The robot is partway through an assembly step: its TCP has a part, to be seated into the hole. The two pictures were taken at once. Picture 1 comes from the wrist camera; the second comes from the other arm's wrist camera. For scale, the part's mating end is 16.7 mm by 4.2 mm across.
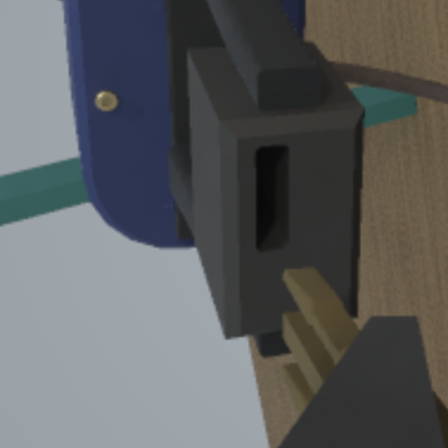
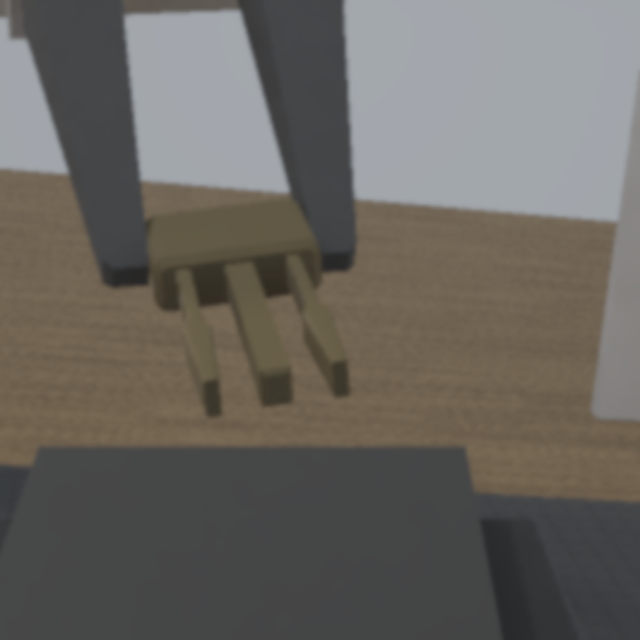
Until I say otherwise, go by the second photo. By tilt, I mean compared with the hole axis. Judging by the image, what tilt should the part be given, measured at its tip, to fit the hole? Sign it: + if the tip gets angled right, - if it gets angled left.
-11°
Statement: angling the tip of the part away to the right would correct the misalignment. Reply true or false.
false
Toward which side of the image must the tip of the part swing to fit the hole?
Left
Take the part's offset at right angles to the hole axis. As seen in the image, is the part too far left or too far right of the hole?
Too far right
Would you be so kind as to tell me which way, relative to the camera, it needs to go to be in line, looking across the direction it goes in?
Away from the camera
